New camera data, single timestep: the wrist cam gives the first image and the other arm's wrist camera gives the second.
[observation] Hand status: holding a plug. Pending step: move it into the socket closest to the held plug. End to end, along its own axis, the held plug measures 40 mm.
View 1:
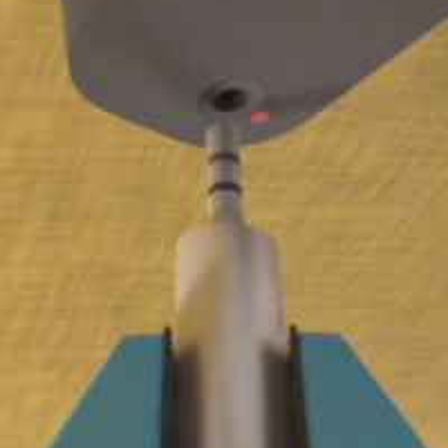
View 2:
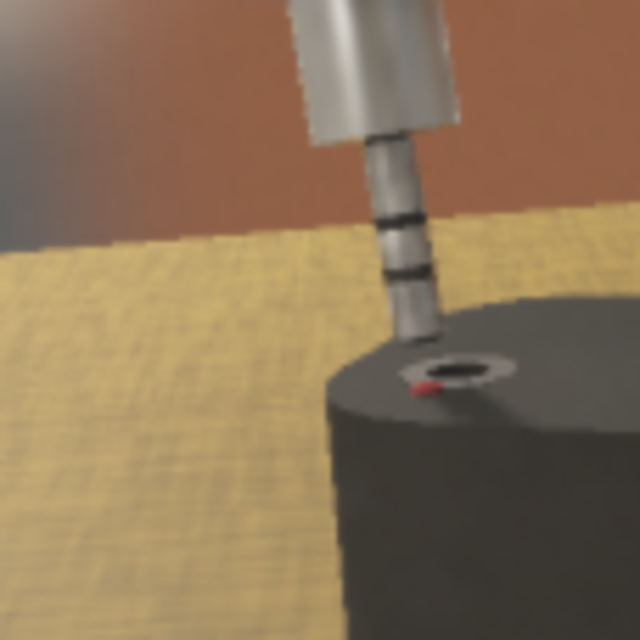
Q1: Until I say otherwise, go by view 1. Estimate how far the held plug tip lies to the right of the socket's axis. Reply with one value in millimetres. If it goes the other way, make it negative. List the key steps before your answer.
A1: Tip at (222, 127), socket at (230, 100)
Gap along the axis ≈ 2.0 mm
Pushed straight in, it lands at (218, 113)
Its miss has a component of 14.5 px to the left
Scale that way ≈ 8.85 px/mm
Offset = 14.5 / 8.85 = 1.6 mm
=> -1.6

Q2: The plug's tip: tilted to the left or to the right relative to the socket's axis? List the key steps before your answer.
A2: Tip at (222, 127)
30 mm back along its center line: (233, 433)
If it were straight, that would be at (307, 423)
The difference has a component of 73.2 px to the left
At about 11.98 px/mm, that's 73.2 / 11.98 = 6.1 mm
Its rear end leans asin(6.1 / 30) = 12° that way, so its tip points to the right
=> Right

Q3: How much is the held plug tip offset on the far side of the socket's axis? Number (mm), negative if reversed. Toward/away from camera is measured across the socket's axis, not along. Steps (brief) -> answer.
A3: View 1: tip at (222, 127), socket at (230, 100)
View 2: tip at (420, 343), socket at (458, 371)
Let g be the gap along the axis, d the offset away from view 1's camera, and s the offset to the right in view 1
s ≈ -1.6 mm
In view 1 it looks 2.6 mm out along the axis: 0.81 g + 0.58 d + 0.01 s = 2.6
In view 2 it looks -2.4 mm across the axis (right is positive): -0.85 d + 0.52 s = -2.4
Solving: g = 1.9 mm, d = 1.8 mm
=> +1.8
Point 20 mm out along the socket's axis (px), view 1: (281, 271)
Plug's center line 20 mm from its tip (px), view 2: (372, 45)
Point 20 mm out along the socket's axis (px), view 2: (435, 73)
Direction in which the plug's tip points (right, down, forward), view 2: [0.16, 0.99, 0.03]
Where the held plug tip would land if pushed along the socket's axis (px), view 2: (423, 372)

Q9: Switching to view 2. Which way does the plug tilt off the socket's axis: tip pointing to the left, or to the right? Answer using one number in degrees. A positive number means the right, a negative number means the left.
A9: +5

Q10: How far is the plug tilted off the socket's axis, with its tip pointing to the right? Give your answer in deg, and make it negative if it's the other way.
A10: +5

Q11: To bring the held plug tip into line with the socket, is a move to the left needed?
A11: No

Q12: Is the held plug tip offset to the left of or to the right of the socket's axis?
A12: Left
